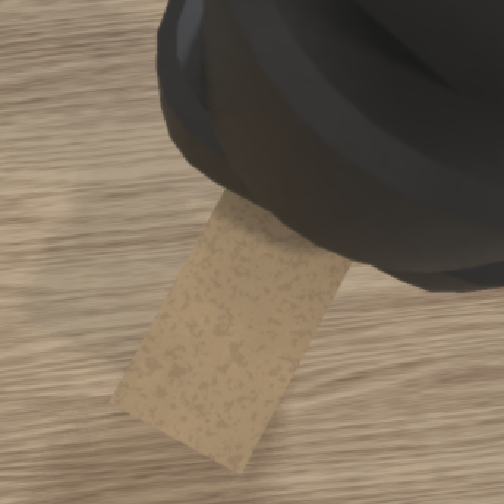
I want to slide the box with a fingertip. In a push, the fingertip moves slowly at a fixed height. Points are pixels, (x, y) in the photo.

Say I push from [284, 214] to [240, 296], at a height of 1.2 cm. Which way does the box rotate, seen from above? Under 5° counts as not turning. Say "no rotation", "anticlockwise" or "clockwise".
no rotation
